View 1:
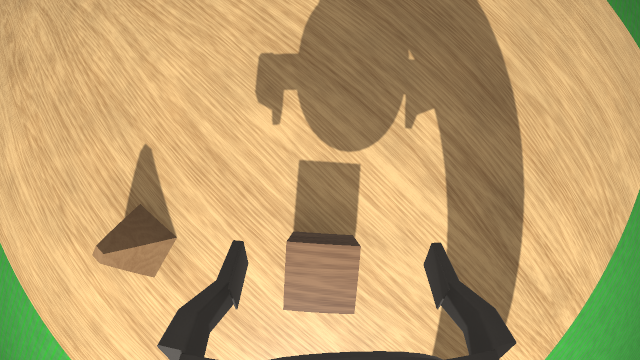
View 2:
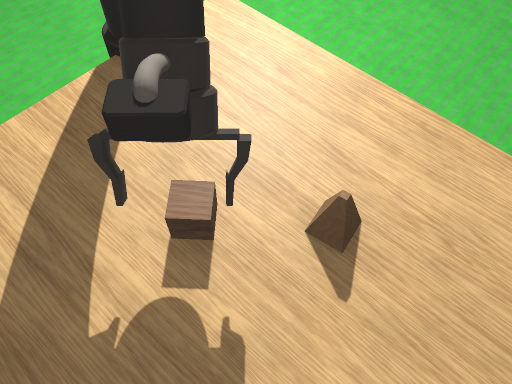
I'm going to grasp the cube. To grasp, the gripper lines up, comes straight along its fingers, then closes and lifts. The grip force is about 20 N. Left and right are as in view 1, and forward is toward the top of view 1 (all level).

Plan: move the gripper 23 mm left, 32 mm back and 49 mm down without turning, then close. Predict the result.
It's held firmly, and lifts cleanly.

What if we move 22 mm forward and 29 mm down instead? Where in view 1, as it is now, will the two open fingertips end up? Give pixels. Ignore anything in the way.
(257, 208) and (411, 210)

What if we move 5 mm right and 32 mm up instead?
(239, 268) and (462, 267)
